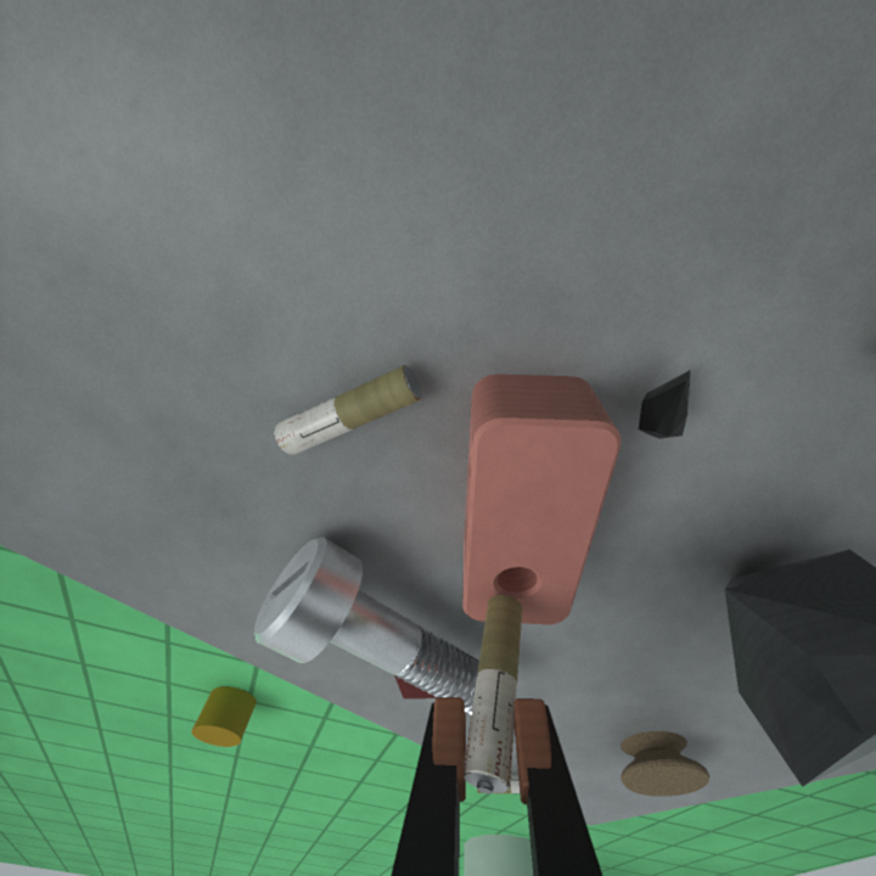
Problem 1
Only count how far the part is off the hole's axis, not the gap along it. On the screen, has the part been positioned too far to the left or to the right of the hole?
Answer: It has been positioned too far to the left.
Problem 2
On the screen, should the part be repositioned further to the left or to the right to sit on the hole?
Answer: It should be repositioned further to the right.
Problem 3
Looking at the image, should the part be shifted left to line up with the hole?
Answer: No
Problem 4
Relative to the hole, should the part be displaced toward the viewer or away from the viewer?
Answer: Toward the viewer
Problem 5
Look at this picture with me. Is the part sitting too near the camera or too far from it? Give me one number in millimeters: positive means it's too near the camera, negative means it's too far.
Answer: -7 mm
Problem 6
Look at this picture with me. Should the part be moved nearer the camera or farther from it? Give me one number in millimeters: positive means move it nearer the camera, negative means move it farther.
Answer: +7 mm
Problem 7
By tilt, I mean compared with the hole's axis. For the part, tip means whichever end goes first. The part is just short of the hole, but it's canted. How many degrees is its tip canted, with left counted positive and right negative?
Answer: -10°
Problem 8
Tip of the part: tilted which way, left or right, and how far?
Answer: 10° to the right
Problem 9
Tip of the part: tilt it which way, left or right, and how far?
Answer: 10° to the left
